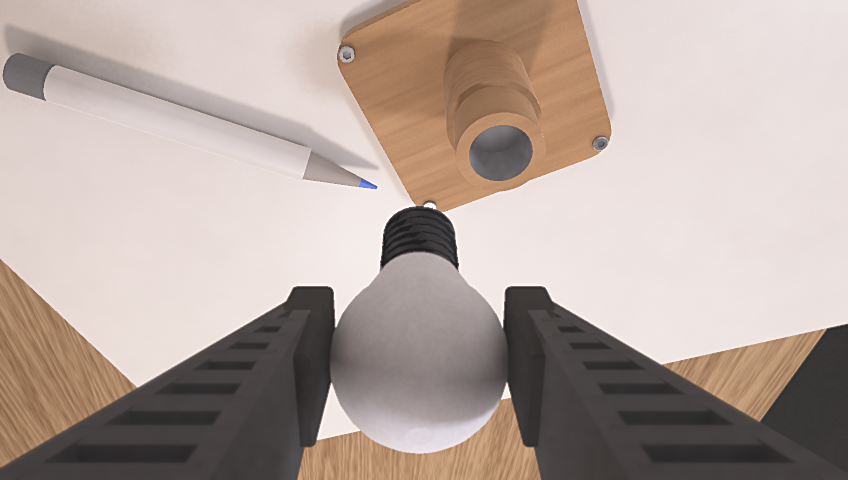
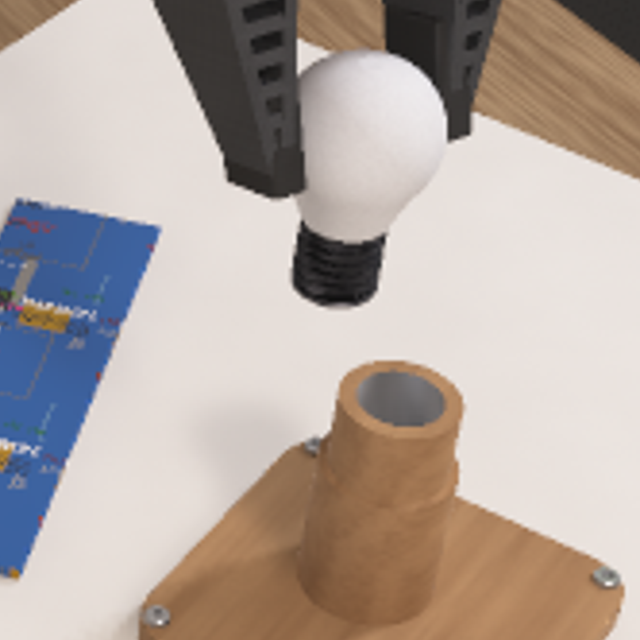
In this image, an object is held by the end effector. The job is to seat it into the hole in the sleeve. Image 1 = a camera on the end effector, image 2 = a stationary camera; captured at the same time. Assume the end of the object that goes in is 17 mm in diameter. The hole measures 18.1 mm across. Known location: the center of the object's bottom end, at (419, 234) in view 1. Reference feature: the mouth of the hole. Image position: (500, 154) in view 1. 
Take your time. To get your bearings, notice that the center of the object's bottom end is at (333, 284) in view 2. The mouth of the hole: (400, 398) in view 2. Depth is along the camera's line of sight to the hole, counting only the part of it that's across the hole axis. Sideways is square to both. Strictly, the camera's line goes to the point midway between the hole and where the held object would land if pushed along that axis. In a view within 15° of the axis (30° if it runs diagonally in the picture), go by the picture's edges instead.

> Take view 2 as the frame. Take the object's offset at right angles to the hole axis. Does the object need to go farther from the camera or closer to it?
Farther from the camera, by 15.6 mm.
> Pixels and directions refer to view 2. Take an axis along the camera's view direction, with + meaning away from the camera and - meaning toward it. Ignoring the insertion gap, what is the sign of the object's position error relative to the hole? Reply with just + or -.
-
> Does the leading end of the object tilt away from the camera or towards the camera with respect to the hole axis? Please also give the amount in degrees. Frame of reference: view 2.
0.0°
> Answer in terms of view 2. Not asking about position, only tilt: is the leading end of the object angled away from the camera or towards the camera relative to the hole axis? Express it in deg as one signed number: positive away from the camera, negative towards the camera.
0.0
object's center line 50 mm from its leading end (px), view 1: (419, 424)
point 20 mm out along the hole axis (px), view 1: (509, 192)
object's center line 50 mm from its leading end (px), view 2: (369, 73)
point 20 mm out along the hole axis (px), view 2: (415, 324)
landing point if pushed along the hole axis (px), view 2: (308, 430)
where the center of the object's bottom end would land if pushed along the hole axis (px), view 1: (419, 151)
